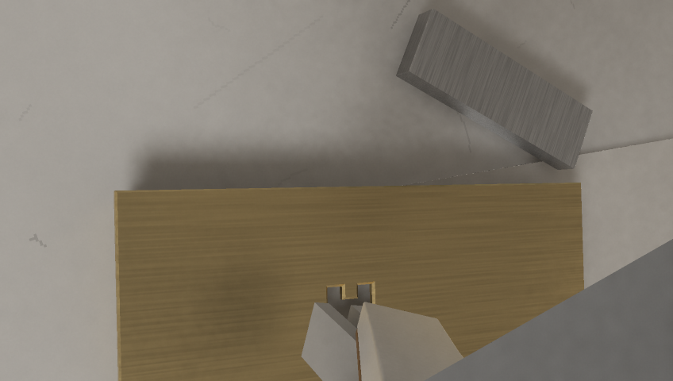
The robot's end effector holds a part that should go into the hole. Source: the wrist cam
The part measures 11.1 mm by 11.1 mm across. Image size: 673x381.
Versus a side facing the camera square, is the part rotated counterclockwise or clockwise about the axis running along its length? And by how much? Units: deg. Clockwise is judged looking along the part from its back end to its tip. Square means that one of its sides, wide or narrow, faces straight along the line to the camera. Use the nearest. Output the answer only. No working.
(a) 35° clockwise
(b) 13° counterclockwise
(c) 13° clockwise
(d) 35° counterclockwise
d
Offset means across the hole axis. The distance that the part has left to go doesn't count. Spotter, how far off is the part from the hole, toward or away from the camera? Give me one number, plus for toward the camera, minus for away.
+16.3 mm
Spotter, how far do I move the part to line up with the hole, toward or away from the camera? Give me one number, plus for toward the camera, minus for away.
-16.3 mm
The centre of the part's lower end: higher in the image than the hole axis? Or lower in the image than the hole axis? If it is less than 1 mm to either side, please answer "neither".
Lower
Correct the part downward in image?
No
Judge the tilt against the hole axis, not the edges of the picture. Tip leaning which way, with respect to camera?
Toward the camera.
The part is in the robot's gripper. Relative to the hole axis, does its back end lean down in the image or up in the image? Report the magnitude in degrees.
Down, 15°
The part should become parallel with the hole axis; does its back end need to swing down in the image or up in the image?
Up
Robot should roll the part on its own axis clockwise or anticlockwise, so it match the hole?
anticlockwise
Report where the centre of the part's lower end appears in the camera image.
(331, 329)
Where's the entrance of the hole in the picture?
(351, 311)
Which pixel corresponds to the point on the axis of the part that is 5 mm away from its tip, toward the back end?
(343, 340)
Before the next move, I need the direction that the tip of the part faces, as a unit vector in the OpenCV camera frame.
[-0.43, -0.25, 0.87]
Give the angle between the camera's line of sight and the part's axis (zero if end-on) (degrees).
36°
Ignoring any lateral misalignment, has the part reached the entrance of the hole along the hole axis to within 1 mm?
No
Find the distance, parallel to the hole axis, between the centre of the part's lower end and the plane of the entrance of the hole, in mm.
24.3 mm
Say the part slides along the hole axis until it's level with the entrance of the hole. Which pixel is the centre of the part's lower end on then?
(284, 313)
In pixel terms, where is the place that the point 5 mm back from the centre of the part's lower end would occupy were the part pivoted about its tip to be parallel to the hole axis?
(343, 333)
